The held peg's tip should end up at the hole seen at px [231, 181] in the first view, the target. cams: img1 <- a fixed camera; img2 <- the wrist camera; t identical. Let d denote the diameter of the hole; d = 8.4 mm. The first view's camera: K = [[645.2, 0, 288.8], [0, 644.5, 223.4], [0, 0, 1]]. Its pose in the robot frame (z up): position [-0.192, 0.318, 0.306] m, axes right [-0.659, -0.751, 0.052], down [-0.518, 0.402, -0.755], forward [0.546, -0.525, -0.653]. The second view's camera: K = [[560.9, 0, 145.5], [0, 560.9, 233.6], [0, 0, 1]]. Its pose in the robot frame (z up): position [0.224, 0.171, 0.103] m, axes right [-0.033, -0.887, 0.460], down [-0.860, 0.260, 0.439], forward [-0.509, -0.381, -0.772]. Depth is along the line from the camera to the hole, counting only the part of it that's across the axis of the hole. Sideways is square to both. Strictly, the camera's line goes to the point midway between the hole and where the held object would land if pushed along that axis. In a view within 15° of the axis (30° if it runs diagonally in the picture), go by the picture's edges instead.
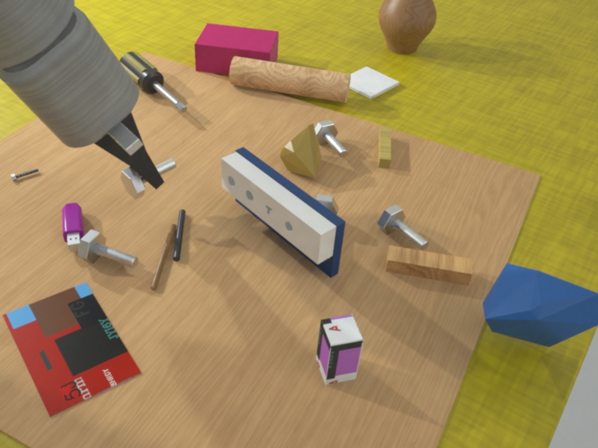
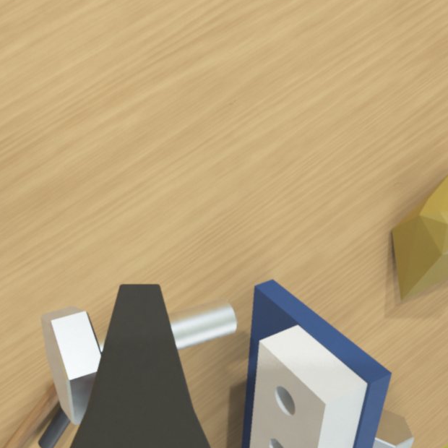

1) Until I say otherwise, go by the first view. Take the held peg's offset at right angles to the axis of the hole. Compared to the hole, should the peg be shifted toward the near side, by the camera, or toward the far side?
Toward the near side, 28.5 mm.
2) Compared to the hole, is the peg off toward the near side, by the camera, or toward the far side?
Toward the far side, 28.5 mm.
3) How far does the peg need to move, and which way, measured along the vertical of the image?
28.9 mm toward the bottom
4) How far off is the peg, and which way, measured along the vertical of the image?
28.9 mm toward the top
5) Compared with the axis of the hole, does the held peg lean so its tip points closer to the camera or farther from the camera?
Closer
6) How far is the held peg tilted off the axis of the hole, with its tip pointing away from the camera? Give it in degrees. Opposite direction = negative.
-3
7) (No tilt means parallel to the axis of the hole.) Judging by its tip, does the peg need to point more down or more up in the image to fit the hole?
down
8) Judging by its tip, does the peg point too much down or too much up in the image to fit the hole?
up
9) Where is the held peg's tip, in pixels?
(173, 162)
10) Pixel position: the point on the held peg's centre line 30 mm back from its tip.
(138, 180)
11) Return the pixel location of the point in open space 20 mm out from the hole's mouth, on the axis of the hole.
(208, 191)
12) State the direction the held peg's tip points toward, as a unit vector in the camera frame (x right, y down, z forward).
[0.76, -0.46, 0.47]
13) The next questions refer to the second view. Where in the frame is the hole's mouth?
(284, 400)
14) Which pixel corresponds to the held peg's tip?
(229, 315)
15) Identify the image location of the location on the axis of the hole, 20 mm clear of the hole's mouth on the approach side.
(223, 429)
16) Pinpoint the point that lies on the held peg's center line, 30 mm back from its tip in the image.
(97, 355)
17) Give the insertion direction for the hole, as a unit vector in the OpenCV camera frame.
[0.89, -0.26, 0.38]
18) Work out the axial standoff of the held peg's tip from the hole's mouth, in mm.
22.2 mm
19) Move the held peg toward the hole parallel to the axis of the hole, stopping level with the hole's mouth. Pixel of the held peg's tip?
(308, 284)
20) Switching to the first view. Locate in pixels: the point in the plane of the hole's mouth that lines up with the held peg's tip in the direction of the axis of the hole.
(198, 152)
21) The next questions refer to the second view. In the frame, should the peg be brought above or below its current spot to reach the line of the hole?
Below
